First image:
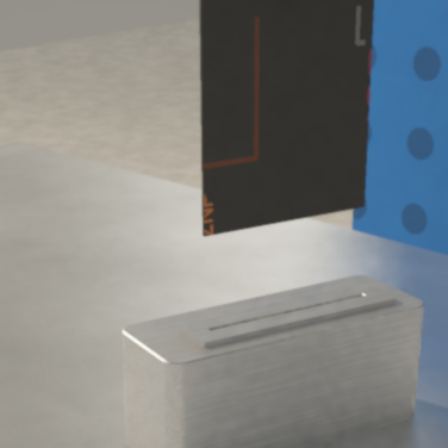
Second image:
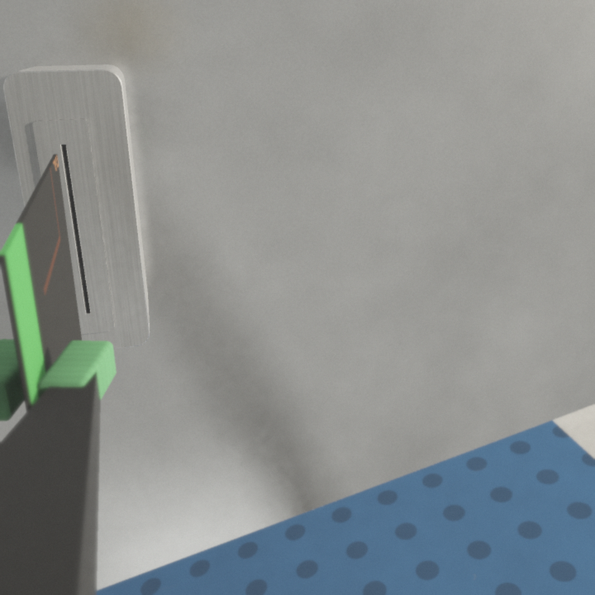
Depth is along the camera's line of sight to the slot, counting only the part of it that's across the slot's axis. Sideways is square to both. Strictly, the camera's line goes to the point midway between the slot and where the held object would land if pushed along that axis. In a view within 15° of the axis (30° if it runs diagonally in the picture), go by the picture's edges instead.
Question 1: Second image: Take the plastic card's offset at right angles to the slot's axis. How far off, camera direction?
1.9 mm too close to the camera.

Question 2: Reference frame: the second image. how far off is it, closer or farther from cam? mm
closer, 1.9 mm
